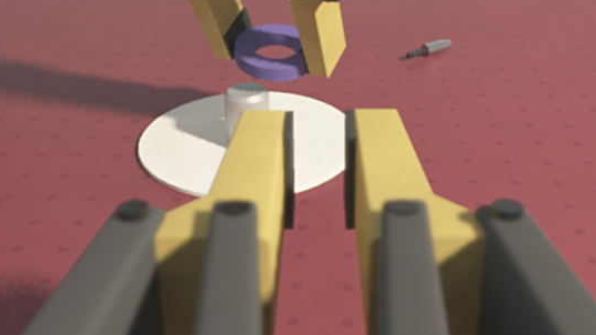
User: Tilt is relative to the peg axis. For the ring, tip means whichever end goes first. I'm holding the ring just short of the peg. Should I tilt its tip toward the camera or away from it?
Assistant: Toward the camera.

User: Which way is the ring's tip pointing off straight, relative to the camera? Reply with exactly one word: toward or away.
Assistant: away

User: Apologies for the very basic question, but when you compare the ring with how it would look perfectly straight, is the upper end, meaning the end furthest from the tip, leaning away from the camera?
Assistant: No

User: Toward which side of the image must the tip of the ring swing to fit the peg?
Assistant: Right

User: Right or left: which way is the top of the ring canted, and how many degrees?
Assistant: Right, 2 degrees

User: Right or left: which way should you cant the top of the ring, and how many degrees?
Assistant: Left, 2 degrees

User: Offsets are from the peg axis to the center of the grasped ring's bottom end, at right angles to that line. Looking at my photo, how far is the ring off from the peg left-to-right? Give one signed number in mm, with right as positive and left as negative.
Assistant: +14.2 mm

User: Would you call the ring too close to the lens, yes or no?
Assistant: No
